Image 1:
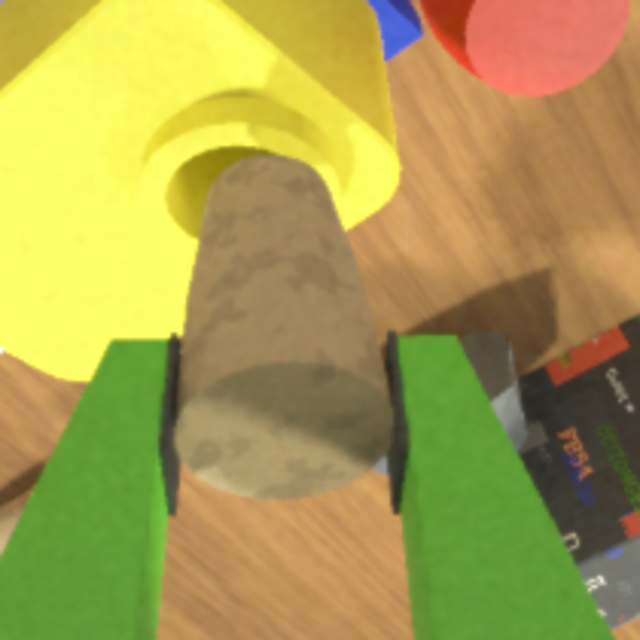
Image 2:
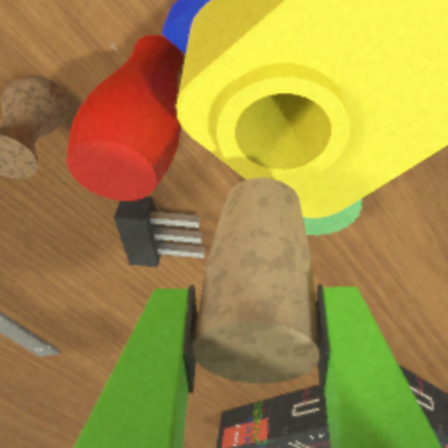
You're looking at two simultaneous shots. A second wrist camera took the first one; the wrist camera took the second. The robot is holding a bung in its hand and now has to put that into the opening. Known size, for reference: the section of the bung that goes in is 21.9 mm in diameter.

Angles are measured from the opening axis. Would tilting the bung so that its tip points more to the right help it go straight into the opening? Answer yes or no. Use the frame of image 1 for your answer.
yes
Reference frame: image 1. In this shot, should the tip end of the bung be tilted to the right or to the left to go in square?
It should be tilted to the right.
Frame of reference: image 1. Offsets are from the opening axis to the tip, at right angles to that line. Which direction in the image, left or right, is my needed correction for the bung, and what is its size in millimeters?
Left, 4 mm
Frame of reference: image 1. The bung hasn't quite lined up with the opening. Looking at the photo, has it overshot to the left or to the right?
It has overshot to the right.
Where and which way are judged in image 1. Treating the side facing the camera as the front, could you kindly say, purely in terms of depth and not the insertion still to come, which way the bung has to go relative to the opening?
Toward the back
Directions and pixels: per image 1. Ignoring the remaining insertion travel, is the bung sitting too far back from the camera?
No.
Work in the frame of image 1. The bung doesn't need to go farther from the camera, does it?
Yes, it does.
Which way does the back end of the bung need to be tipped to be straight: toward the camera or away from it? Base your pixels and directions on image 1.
The back end needs to be tipped away from the camera.
